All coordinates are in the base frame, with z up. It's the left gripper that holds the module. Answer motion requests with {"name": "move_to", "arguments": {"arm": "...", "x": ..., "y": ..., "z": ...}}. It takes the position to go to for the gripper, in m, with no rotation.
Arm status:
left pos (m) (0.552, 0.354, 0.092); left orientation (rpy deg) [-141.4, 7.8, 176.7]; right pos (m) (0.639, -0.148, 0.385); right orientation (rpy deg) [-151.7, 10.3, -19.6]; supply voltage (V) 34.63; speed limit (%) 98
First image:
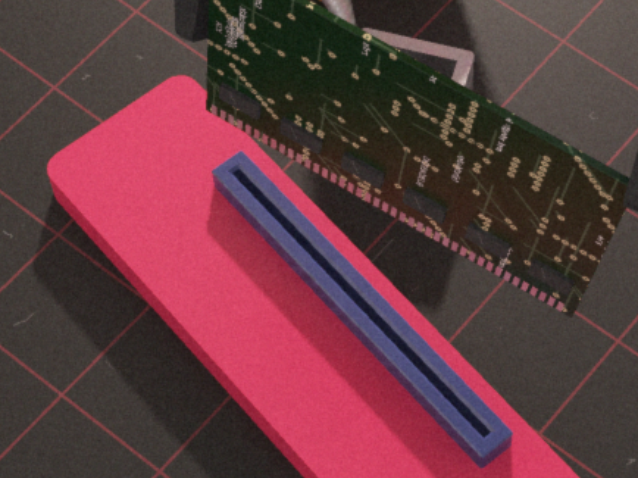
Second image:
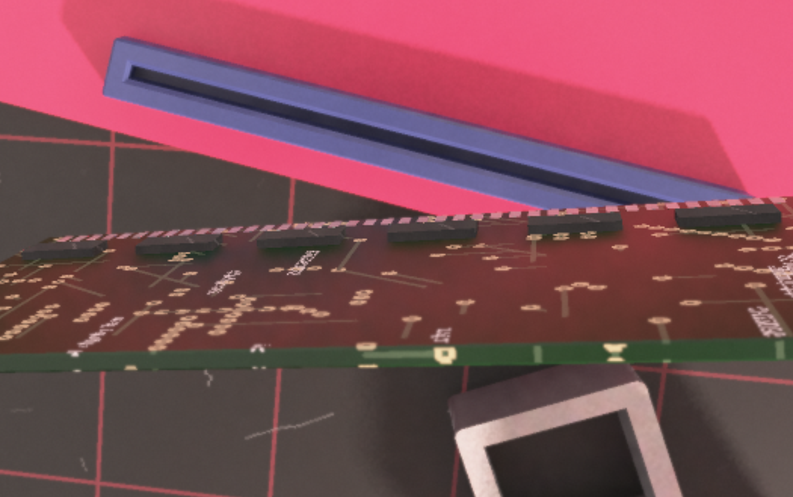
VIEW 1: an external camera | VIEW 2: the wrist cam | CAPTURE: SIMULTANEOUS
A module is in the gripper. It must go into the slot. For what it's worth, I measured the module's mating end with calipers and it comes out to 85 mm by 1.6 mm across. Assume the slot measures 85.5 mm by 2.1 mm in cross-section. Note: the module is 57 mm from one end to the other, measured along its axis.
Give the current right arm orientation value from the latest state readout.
[-151.7, 10.3, -19.6]
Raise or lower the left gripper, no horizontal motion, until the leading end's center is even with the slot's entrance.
{"name": "move_to", "arguments": {"arm": "left", "x": 0.552, "y": 0.354, "z": 0.058}}
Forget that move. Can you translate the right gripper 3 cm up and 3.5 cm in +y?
{"name": "move_to", "arguments": {"arm": "right", "x": 0.639, "y": -0.113, "z": 0.415}}
